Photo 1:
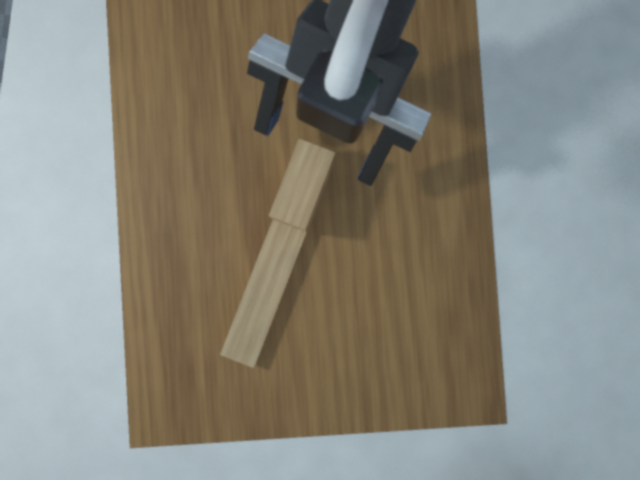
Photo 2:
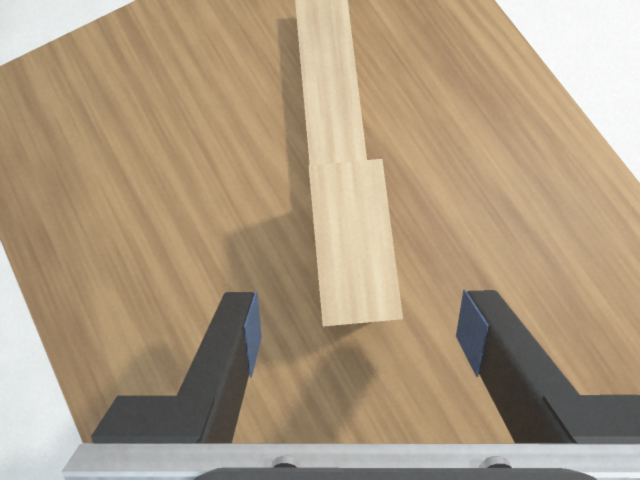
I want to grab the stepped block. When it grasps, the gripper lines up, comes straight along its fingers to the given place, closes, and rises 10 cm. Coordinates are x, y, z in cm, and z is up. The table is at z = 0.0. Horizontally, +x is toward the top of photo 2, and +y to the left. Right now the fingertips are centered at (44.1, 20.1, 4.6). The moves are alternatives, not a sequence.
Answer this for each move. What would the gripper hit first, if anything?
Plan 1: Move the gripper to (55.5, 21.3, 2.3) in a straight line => Nothing
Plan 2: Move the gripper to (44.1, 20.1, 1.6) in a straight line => Nothing
